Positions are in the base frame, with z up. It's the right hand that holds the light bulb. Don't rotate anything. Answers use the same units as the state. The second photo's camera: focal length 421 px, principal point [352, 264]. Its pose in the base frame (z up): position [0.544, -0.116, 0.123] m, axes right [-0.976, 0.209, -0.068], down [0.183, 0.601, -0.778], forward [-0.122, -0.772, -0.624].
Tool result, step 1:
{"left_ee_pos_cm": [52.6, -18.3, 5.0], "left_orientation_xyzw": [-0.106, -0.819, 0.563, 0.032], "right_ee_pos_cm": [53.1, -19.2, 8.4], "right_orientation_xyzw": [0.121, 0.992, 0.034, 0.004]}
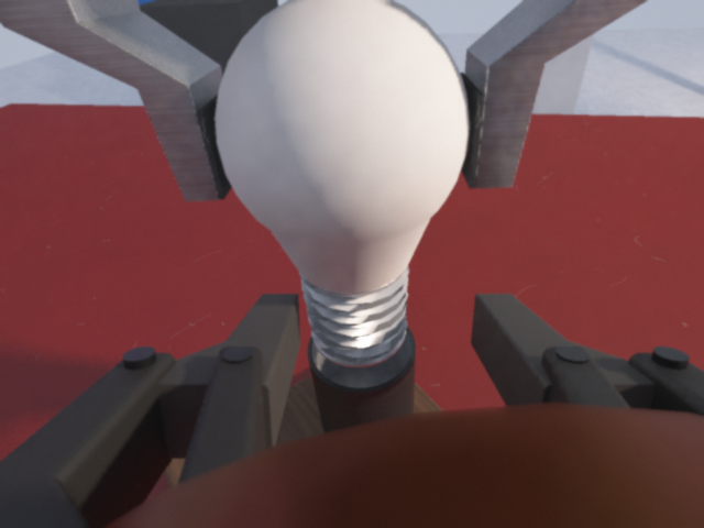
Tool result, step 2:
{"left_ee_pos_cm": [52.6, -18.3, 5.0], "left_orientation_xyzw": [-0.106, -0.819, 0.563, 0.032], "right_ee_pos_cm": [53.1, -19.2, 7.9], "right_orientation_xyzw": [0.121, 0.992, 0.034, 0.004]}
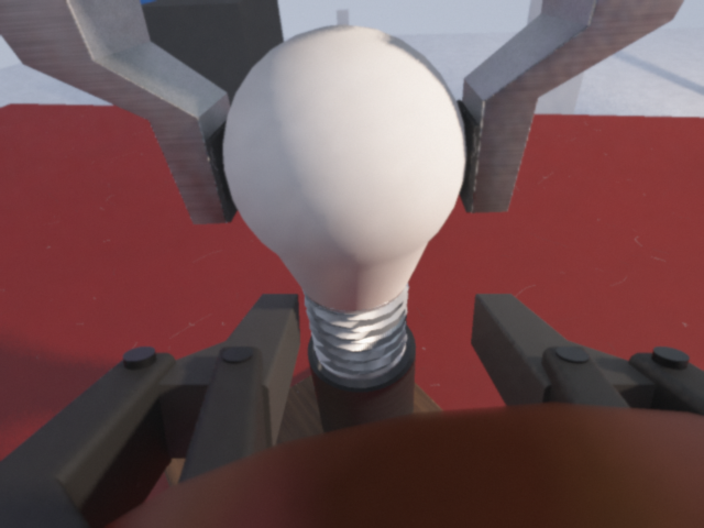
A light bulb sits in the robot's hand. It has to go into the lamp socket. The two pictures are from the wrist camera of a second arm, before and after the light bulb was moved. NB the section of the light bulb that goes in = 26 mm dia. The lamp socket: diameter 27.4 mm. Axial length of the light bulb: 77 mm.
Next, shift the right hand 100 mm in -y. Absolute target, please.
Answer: [53.1, -29.2, 7.9]
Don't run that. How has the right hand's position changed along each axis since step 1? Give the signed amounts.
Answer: [0.0, 0.0, -0.5]
